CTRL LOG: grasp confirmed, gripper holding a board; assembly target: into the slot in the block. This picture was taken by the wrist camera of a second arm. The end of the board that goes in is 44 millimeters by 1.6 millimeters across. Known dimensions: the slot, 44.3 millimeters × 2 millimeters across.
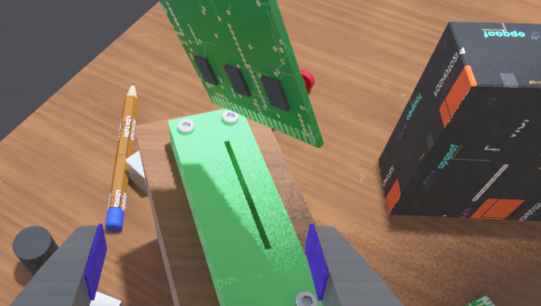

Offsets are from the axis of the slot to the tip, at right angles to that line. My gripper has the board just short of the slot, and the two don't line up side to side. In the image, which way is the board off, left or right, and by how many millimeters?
Right, 1.8 mm
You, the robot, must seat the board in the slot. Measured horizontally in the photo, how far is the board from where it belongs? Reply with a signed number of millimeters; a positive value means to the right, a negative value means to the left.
+1.8 mm
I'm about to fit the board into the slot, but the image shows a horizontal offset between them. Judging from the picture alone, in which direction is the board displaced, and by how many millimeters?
Right, 1.8 mm.
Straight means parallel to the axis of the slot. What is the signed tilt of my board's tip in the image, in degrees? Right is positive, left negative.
25.9°
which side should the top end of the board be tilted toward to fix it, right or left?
right
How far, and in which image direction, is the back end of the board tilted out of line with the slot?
25.9° to the left
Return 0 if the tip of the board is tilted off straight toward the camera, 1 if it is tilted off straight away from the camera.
0
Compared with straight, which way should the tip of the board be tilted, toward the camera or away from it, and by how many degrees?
Away from the camera, 6.9°
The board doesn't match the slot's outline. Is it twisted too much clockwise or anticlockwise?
anticlockwise
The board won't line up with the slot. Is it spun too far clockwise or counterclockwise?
It's spun 23.6° too far counterclockwise.
